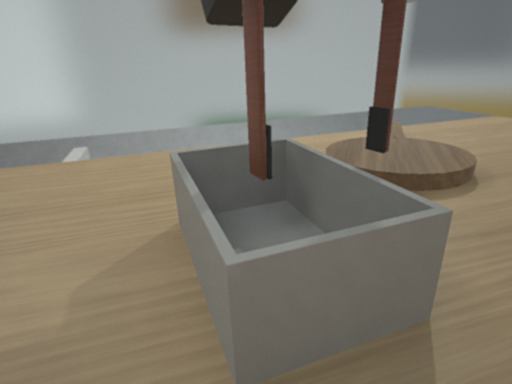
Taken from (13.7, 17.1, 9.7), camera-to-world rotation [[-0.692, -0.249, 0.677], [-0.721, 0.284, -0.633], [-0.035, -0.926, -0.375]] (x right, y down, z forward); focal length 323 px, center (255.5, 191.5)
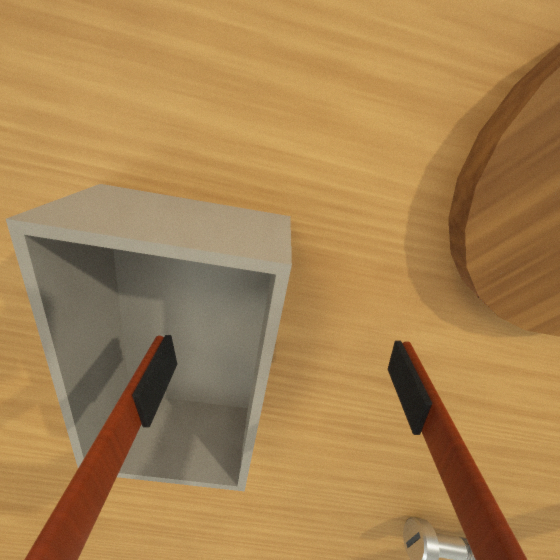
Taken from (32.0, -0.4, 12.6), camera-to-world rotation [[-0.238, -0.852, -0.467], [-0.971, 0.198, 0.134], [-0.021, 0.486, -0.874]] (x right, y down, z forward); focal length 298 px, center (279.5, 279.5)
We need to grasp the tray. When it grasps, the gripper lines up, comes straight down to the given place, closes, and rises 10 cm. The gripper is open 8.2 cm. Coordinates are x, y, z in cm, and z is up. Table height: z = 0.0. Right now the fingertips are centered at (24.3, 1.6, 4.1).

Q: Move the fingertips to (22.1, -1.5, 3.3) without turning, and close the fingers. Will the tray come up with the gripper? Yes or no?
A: No

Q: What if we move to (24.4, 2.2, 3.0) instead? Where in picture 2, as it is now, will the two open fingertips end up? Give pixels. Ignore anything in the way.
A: (167, 333) and (365, 338)

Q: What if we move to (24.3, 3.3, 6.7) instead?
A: (95, 417) and (358, 424)

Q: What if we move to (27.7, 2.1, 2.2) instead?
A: (143, 254) and (355, 258)

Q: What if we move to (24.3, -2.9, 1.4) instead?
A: (289, 290) and (477, 294)

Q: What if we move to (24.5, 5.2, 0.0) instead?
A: (135, 304) and (294, 308)

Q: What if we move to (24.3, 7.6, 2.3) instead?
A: (65, 345) and (243, 349)

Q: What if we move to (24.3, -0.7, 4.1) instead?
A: (230, 339) and (452, 344)

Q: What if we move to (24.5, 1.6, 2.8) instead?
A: (182, 326) and (381, 330)
